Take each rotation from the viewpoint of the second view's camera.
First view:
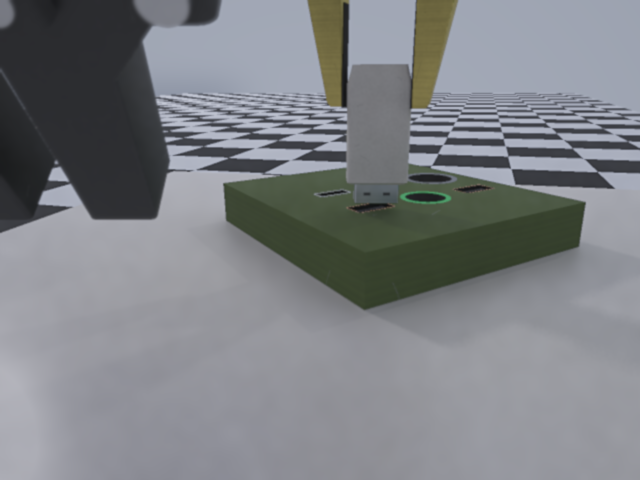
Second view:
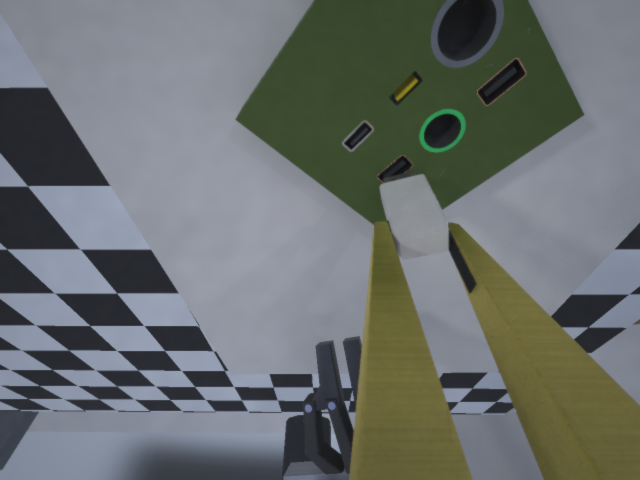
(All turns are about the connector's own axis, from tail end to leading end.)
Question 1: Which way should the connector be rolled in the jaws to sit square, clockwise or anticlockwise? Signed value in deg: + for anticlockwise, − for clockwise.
-18
